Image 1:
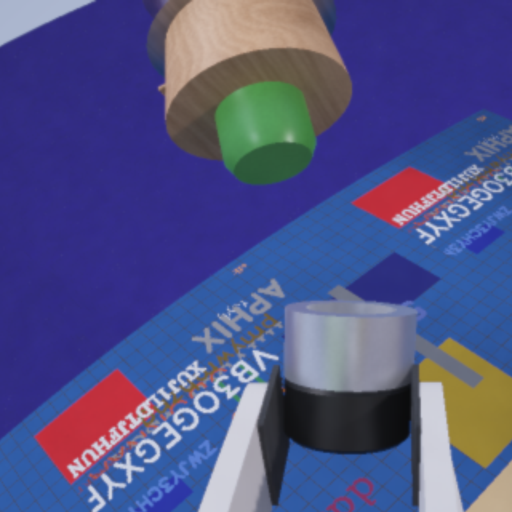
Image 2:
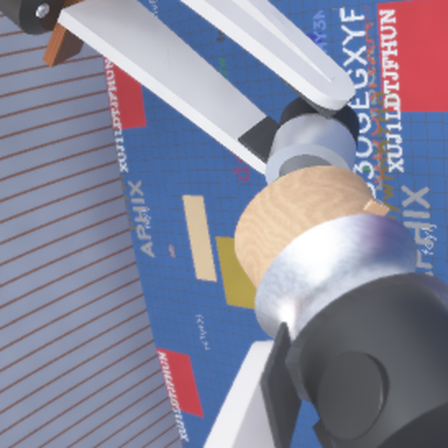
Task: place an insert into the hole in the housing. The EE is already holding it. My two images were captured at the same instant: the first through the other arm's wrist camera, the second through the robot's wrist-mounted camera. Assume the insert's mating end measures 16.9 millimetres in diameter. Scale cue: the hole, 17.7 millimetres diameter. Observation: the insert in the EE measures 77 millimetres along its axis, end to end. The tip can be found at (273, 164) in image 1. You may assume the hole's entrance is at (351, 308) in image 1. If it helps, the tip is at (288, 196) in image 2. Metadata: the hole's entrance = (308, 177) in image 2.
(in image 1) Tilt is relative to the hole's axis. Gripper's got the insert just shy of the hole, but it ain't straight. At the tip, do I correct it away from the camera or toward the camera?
Away
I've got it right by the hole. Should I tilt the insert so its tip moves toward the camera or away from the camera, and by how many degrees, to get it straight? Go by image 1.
Tip away from the camera, 25°
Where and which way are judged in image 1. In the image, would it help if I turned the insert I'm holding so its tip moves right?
No
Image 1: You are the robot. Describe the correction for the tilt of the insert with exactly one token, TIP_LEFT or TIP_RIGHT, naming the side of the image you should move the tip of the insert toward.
TIP_LEFT
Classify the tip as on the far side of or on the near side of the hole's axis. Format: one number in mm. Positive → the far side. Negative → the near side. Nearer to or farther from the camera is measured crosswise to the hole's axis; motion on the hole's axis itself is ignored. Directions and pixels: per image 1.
-8
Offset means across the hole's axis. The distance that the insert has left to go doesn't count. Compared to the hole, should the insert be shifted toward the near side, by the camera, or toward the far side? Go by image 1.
Toward the far side, 8 mm.
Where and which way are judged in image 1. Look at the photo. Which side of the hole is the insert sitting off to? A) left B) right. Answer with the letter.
A
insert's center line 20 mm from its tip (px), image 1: (253, 80)
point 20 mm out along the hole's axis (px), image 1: (355, 205)
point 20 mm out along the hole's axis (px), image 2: (298, 225)
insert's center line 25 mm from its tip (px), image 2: (325, 261)
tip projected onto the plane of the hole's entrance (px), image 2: (304, 130)
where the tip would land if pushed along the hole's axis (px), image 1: (268, 312)
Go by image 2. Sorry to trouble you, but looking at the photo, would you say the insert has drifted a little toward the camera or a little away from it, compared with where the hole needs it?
toward
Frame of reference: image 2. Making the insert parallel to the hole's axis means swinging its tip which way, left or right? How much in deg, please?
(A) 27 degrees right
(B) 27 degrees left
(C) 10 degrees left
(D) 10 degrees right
A
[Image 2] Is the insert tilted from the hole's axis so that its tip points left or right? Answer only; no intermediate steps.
left
